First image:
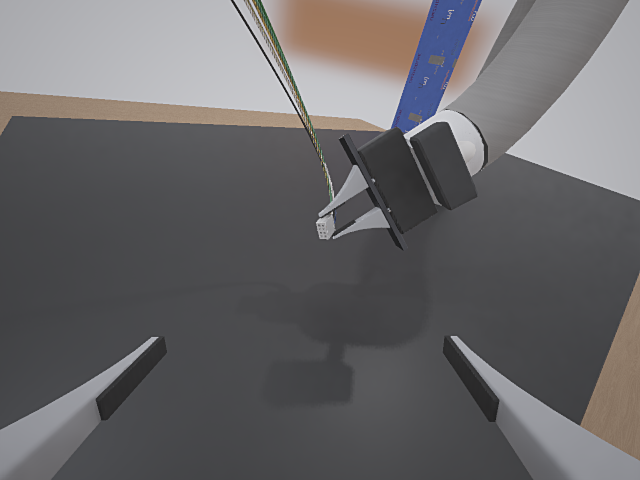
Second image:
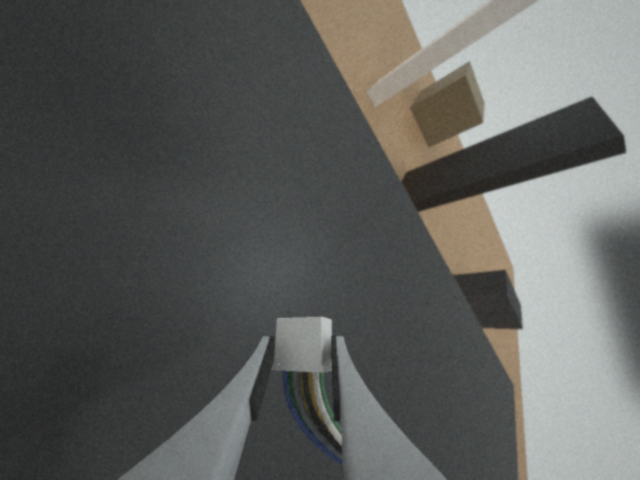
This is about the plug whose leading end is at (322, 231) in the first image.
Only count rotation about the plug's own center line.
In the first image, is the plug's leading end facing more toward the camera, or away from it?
Toward

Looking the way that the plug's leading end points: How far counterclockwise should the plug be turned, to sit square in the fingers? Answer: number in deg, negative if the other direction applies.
-21.4
